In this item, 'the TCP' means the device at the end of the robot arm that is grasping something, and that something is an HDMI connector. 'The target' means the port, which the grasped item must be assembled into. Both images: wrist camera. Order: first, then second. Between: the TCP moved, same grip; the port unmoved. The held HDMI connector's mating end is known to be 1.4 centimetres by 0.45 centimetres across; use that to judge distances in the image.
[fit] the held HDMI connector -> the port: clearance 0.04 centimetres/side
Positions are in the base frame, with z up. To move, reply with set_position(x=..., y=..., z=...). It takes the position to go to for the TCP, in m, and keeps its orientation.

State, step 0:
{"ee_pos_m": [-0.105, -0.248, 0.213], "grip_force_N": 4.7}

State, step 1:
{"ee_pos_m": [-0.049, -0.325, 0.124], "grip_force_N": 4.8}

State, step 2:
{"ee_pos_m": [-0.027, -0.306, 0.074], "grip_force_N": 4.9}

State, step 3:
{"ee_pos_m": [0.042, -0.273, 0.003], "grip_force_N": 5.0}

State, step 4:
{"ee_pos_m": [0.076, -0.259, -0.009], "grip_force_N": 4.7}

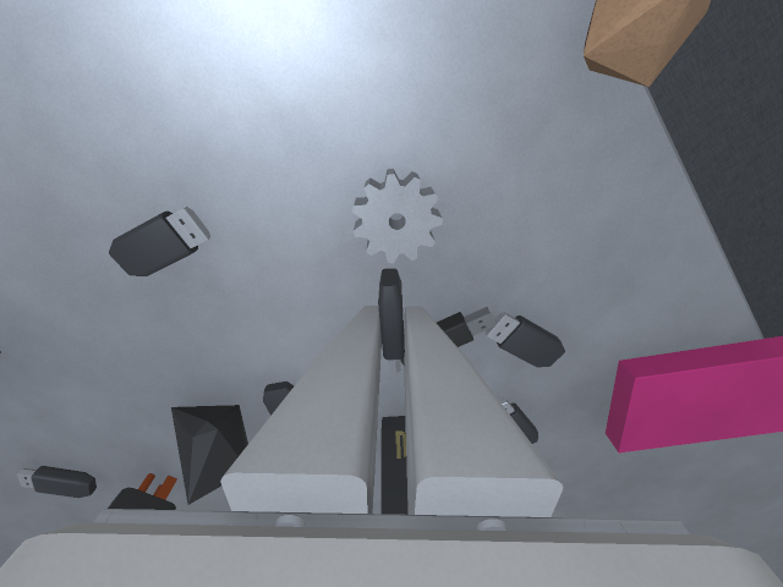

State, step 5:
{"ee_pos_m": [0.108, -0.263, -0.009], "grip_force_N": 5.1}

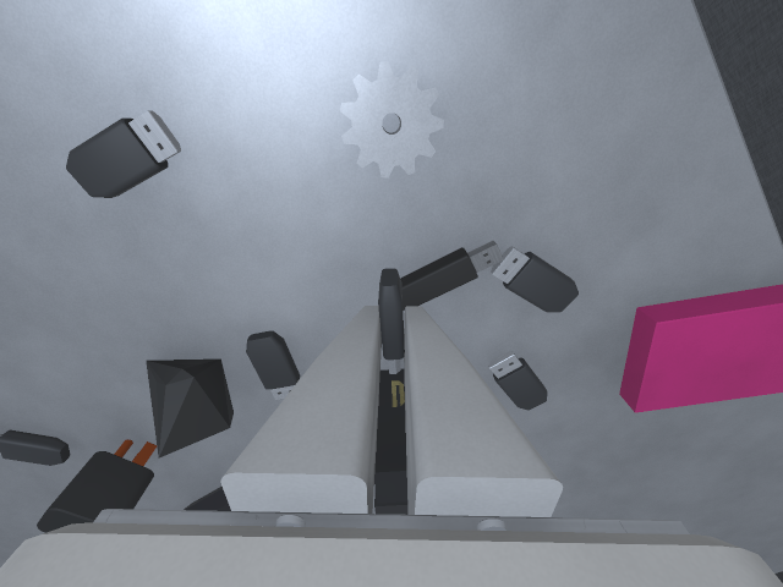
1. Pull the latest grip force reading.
5.1 N

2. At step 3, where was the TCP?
[0.042, -0.273, 0.003]
